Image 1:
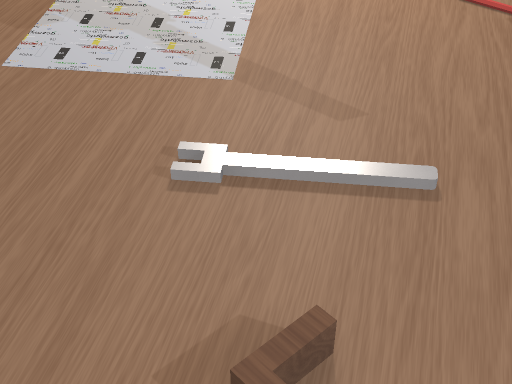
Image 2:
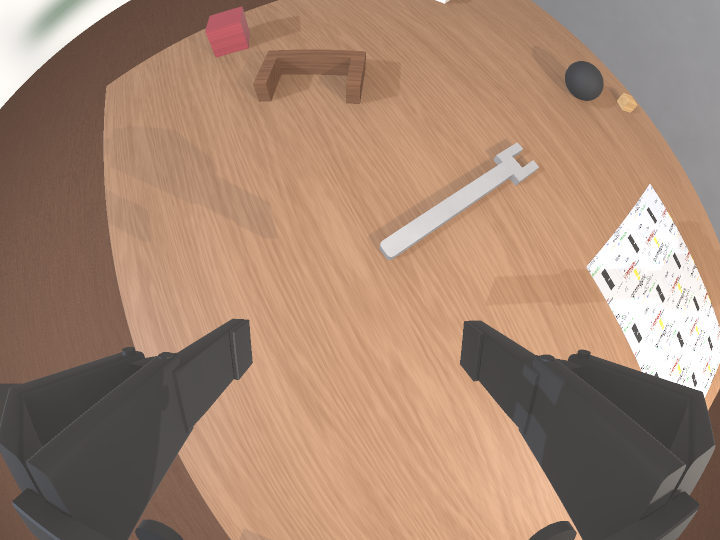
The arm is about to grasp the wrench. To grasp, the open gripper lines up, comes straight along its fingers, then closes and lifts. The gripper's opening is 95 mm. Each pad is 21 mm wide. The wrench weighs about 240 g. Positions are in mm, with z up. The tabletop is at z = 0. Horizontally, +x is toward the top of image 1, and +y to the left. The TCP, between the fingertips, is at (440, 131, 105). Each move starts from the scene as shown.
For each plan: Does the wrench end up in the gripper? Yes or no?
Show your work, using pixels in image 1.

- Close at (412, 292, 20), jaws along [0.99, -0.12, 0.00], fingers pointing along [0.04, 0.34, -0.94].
Open fingertips: (294, 193) and (303, 113)
Their height above the table: 20 mm
Way in: clear.
Between the pads: nothing. They close 7 mm short of it.
Answer: No

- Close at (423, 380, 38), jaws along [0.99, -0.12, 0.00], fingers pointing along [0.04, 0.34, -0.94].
Open fingertips: (157, 160) and (186, 85)
Their height above the table: 38 mm
Way in: clear.
Between the pads: nothing. They close 27 mm short of it.
Answer: No

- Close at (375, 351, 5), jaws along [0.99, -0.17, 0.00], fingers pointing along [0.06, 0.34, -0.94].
Open fingertips: (196, 249) and (227, 158)
Their height above the table: 5 mm
Way in: a finger hits the wrench at (244, 153).
Answer: No

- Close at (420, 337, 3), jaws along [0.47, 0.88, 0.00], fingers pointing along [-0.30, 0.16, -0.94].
Open fingertips: (181, 144) and (295, 181)
Their height above the table: 3 mm
Way in: a finger hits the wrench at (313, 169).
Answer: No
